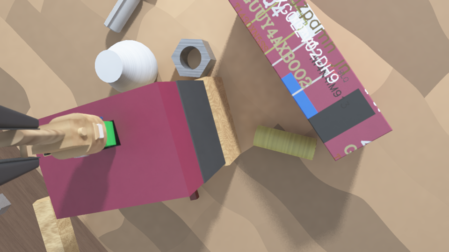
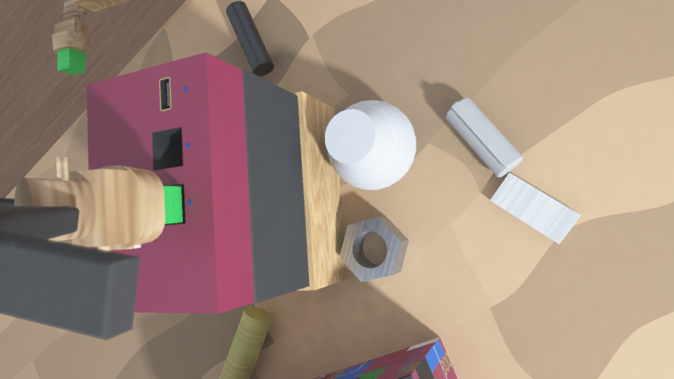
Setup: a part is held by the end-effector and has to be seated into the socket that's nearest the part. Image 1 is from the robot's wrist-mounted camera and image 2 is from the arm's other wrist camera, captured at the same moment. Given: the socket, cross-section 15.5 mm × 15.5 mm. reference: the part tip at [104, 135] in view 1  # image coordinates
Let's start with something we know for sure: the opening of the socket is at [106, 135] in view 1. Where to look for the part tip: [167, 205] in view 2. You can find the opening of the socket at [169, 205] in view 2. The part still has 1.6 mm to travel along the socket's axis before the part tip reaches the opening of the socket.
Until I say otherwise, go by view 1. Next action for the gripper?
Swing the part's tail end 8 degrees down in the image and 3 degrees farther from the camera, pivoting on its leading end. Turn it 2 degrees counterclockwise, as seen from its tail end. Then guide it straight in.
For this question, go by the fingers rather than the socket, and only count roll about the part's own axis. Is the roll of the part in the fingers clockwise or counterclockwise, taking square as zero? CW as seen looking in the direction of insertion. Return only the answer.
counterclockwise
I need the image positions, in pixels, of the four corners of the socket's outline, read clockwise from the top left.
[92, 125], [113, 119], [121, 145], [100, 150]
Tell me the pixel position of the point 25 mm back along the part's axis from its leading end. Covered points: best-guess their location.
[72, 136]
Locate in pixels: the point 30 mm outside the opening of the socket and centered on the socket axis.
[67, 146]
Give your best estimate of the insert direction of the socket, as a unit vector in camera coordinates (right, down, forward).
[0.28, -0.15, 0.95]
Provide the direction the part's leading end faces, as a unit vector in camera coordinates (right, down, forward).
[0.26, 0.01, 0.97]
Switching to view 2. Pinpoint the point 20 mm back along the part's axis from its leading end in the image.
[131, 206]
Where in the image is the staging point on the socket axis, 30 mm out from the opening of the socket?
[102, 203]
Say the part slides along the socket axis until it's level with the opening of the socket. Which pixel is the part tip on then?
[170, 205]
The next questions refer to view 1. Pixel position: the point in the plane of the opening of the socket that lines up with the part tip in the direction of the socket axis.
[106, 134]
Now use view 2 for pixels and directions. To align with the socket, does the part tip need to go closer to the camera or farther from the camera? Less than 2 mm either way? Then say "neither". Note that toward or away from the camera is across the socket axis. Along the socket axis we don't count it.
neither
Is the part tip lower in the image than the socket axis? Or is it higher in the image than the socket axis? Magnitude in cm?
0.00 cm
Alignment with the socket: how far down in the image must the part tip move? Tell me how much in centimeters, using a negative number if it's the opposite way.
0.00
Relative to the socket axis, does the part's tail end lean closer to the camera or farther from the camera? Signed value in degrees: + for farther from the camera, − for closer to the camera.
-9
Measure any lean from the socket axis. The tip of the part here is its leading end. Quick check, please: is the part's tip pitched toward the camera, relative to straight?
No
